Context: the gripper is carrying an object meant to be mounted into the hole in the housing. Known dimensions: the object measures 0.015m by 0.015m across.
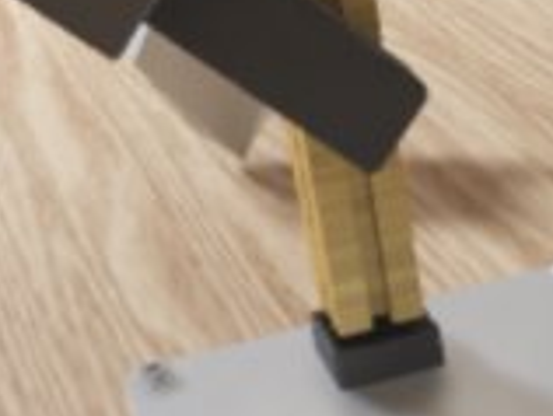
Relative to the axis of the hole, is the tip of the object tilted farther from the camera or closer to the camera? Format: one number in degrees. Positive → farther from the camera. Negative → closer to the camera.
0
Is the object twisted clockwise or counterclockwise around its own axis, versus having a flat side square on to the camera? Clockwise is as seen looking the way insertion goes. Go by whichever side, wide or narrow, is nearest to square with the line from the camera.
Counterclockwise
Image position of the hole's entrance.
(373, 319)
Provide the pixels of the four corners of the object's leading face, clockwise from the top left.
(318, 300), (400, 280), (425, 314), (340, 335)
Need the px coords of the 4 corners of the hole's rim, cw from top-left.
(319, 312), (403, 292), (428, 327), (342, 349)
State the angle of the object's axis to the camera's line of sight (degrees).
65°
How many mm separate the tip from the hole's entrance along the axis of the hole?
2.3 mm
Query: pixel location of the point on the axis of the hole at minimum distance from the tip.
(371, 307)
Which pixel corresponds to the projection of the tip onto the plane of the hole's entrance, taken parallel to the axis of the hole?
(373, 319)
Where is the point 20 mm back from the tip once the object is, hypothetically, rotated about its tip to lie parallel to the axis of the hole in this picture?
(352, 196)
